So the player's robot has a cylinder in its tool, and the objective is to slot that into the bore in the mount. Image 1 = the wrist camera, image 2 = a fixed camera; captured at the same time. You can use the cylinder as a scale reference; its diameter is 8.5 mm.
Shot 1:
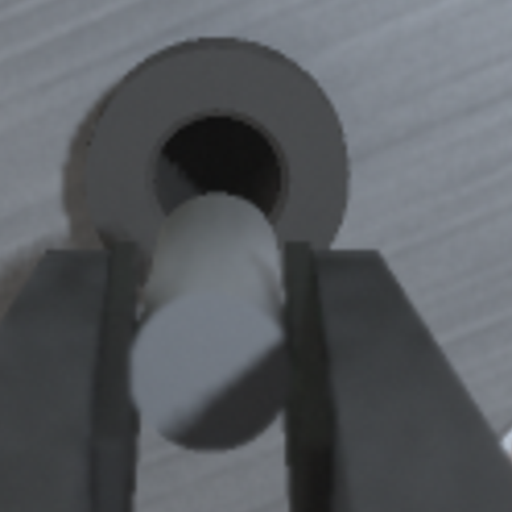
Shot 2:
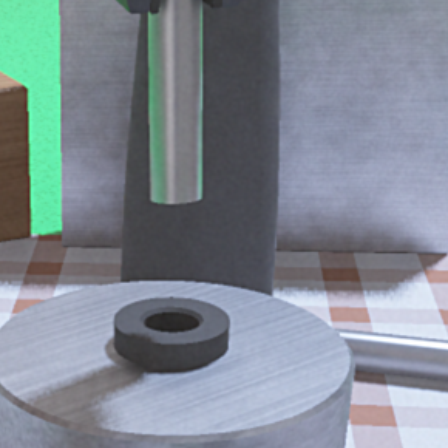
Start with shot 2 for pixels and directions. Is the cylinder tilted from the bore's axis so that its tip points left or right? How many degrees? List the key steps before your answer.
Tip at (176,198)
30 mm back along its center line: (175,7)
If it were straight, that would be at (183,10)
The difference has a component of 8.2 px left
At about 6.48 px/mm, that's 8.2 / 6.48 = 1.3 mm
Its rear end leans asin(1.3 / 30) = 2° that way, so its tip points right
So: Right, 2 deg

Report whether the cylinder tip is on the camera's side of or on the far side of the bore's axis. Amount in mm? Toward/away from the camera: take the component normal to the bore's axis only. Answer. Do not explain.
0.0 mm

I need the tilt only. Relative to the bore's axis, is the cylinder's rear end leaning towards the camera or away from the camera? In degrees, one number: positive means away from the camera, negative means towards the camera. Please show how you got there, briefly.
If it were straight, the cylinder would be seen about 72° from end-on
It's seen about 78° from end-on
Its rear end leans 78 - 72 = 6° away from the camera, so its tip points towards the camera
So: 6

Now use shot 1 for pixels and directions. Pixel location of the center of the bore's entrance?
(217,181)

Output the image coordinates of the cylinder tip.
(216,255)

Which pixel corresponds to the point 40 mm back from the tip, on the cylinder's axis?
(211,352)

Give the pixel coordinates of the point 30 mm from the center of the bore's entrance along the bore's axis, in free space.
(216,285)

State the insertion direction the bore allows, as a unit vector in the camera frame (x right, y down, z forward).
[0.03, -0.33, 0.94]

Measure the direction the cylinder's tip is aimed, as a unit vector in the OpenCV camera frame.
[0.03, -0.21, 0.98]

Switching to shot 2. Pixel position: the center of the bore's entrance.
(171,319)

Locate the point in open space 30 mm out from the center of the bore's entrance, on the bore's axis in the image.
(177,151)

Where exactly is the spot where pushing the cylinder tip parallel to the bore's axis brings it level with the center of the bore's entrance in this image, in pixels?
(171,319)

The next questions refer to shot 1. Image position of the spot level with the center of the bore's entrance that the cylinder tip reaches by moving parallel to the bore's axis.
(216,181)
